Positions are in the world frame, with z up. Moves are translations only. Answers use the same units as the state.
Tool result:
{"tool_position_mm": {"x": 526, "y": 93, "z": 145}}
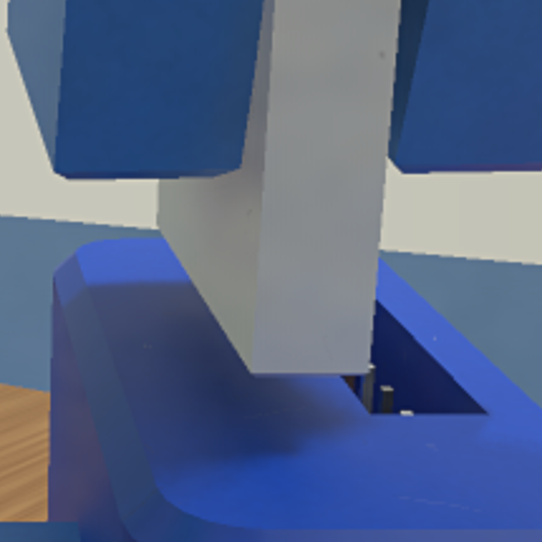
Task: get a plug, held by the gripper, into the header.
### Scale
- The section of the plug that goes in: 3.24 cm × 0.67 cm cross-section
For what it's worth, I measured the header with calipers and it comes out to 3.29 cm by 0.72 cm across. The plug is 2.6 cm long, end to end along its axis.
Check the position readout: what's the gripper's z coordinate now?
145
